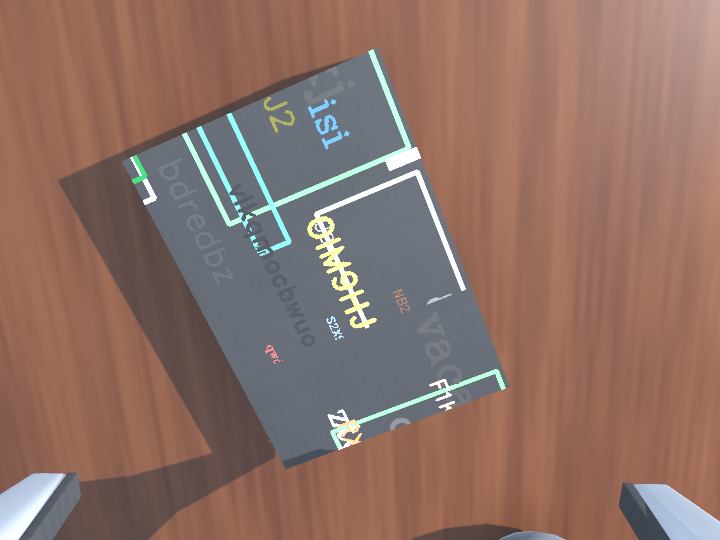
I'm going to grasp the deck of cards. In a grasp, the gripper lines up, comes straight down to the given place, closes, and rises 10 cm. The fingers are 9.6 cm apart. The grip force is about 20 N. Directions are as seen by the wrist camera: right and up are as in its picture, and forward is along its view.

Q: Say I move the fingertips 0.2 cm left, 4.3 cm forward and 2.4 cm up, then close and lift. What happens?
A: It's held firmly, and lifts cleanly.

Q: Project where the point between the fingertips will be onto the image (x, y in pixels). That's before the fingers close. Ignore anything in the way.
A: [343, 330]

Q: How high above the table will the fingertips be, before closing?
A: 1.3 cm
